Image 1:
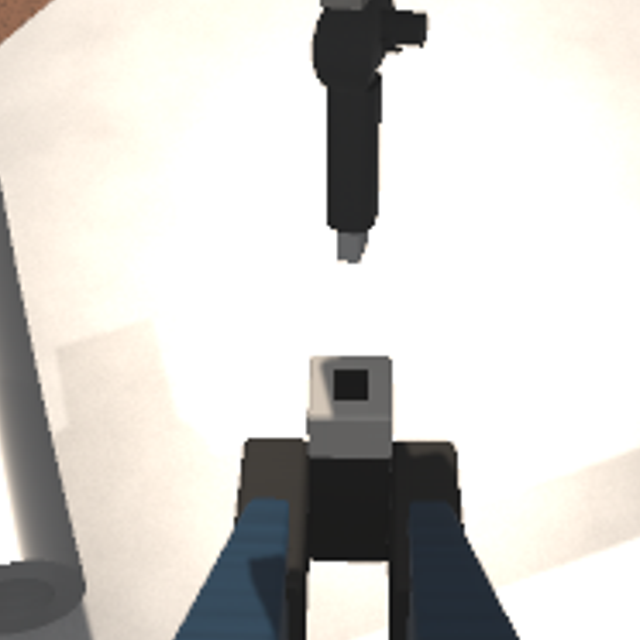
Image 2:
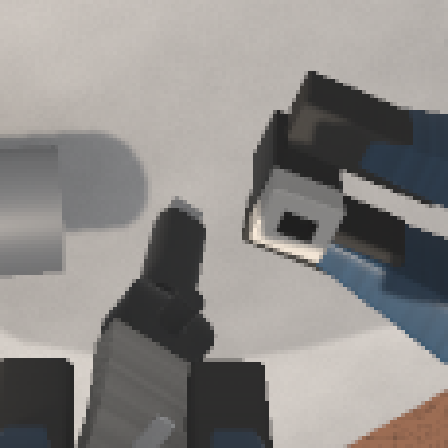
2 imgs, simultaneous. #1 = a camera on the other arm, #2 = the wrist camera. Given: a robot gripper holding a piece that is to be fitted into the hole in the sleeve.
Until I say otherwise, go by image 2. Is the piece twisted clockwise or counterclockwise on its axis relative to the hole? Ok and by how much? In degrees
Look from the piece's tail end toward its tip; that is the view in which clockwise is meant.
Hard to tell from this view: probably between 25 deg clockwise and 5 deg counterclockwise. A closer look or another angle would help.

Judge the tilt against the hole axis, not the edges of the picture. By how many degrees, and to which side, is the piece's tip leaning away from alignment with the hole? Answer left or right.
3 degrees, right

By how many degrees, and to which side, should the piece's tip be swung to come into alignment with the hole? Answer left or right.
3 degrees, left

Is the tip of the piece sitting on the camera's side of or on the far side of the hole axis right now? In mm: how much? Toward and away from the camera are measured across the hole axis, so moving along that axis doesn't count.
Camera's side, 5.4 mm

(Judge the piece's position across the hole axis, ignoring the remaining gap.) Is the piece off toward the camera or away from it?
toward

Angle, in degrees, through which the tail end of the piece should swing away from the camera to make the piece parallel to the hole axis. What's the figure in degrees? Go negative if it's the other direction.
1
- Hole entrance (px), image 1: (350, 384)
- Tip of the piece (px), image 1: (352, 253)
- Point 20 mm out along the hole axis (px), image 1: (353, 232)
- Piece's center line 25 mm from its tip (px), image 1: (354, 56)
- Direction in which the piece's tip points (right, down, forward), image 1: [-0.02, 0.78, 0.62]
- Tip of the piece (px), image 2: (183, 210)
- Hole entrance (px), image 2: (297, 227)
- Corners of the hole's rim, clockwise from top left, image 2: (285, 212), (317, 223), (308, 242), (276, 231)
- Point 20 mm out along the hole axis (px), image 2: (298, 312)
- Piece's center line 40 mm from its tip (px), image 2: (144, 399)
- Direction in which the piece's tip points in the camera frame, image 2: [0.12, -0.54, 0.83]
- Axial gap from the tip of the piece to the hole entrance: 5.9 mm
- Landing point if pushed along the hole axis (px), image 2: (186, 188)
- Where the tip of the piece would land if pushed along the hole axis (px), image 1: (351, 294)
